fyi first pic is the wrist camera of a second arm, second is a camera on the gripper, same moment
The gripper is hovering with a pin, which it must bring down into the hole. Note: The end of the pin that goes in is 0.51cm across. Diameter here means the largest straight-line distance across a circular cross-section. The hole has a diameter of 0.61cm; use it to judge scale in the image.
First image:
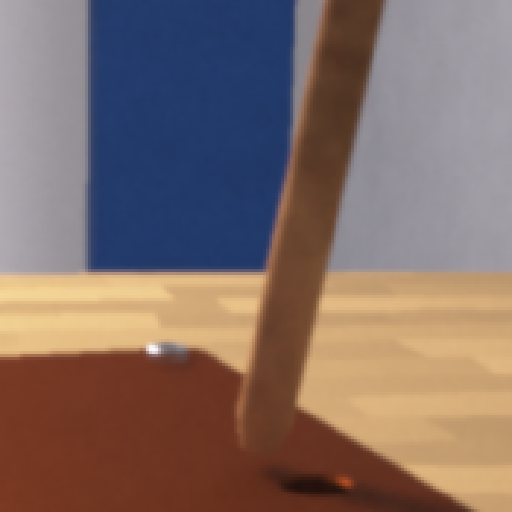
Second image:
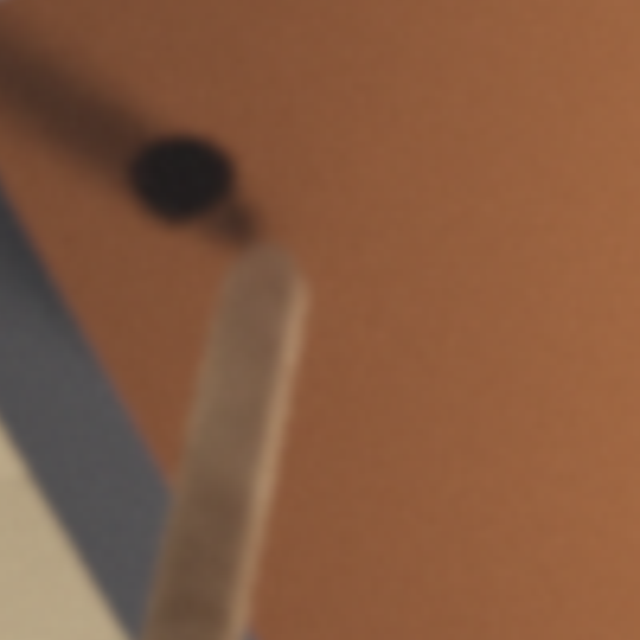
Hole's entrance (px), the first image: x=315, y=484
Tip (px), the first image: x=258, y=449
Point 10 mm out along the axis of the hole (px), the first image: x=320, y=372
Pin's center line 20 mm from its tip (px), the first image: x=305, y=229
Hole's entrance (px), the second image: x=182, y=181
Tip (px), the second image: x=268, y=264
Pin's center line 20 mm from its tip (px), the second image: x=226, y=468
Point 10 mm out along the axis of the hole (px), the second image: x=188, y=278
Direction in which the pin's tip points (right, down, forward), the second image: [0.15, -0.66, 0.73]
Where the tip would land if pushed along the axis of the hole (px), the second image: x=267, y=248
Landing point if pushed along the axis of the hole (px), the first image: x=257, y=467

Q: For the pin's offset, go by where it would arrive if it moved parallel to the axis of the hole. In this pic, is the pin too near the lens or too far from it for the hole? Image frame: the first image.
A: Too far

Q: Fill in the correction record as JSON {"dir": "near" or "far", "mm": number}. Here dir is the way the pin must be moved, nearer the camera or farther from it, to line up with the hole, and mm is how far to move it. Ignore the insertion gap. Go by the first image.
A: {"dir": "near", "mm": 4.9}

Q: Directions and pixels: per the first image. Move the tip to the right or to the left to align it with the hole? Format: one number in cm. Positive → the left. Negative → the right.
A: -0.52

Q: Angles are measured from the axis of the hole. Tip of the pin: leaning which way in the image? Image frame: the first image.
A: Left

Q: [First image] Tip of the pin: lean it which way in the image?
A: Right

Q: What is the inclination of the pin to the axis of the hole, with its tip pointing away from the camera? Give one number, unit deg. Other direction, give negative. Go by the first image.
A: 0

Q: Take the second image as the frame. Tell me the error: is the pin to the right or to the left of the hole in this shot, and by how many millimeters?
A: To the right, 4.8 millimeters

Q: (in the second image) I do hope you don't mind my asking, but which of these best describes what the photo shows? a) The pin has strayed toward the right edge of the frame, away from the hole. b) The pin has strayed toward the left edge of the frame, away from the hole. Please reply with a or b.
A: a
